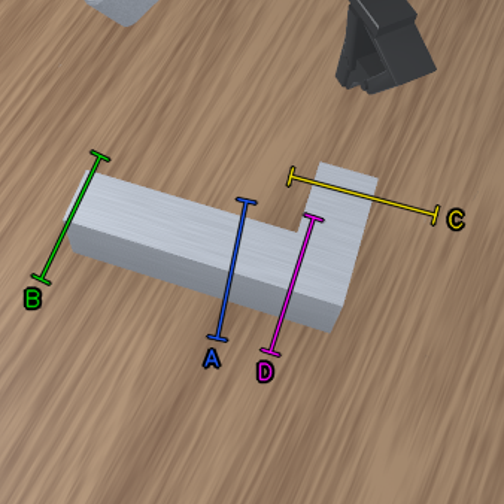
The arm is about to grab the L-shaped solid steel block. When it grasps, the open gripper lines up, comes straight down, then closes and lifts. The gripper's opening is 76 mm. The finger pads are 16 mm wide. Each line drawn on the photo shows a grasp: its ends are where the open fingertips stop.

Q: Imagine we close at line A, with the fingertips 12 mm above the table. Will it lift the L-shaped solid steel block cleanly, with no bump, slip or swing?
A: Yes
